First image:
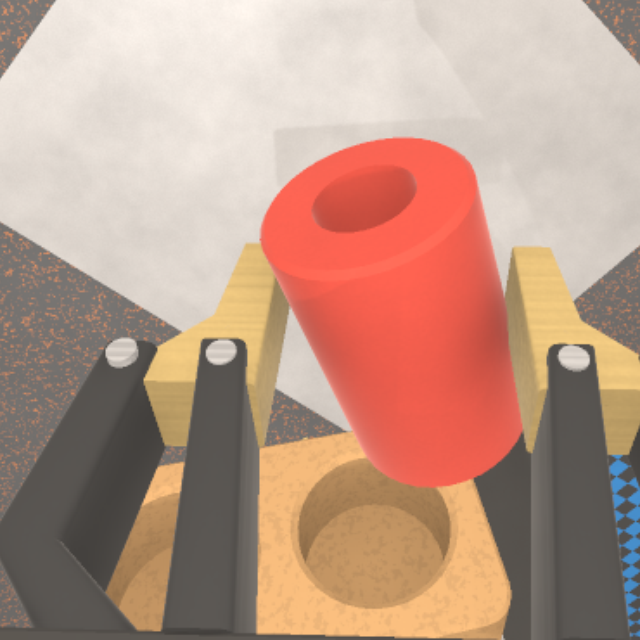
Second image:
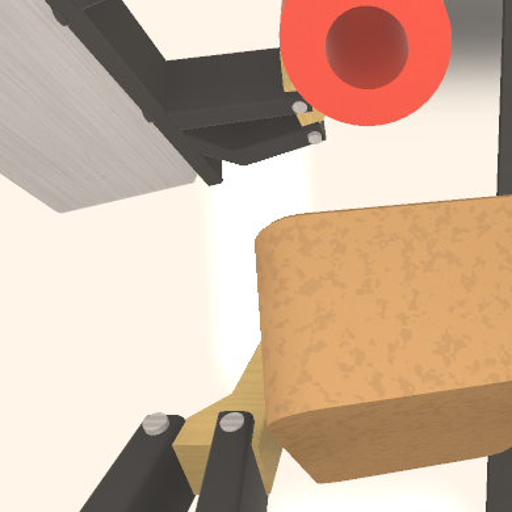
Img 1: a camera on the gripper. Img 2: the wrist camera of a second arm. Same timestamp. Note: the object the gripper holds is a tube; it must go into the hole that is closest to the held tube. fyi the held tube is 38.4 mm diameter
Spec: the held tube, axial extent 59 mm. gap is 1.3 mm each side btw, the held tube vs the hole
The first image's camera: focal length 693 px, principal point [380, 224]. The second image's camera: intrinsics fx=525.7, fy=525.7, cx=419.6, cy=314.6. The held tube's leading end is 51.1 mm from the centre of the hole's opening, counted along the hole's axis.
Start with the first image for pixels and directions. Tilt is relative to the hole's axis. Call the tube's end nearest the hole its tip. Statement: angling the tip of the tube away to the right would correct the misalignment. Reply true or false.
false

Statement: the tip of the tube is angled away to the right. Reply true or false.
true

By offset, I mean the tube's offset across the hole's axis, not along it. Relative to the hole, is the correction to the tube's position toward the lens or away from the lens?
Away from the lens

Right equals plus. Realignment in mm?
-14.8 mm

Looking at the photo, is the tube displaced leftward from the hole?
No
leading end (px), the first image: [439, 406]
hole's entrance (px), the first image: [374, 520]
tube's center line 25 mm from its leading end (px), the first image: [412, 330]
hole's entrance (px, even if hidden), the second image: [419, 278]
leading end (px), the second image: [367, 50]
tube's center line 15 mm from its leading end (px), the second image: [363, 19]
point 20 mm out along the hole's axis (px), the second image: [404, 200]
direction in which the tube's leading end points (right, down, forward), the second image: [0.12, 0.79, -0.60]
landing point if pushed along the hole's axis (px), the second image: [403, 248]
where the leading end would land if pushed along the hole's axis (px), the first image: [429, 526]

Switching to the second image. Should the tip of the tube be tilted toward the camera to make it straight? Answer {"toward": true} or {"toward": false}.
{"toward": false}

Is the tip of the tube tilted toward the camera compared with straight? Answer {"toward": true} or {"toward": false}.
{"toward": true}

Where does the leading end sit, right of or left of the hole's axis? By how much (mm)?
2.0 mm left

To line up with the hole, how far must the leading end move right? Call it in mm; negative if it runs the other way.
+2.0
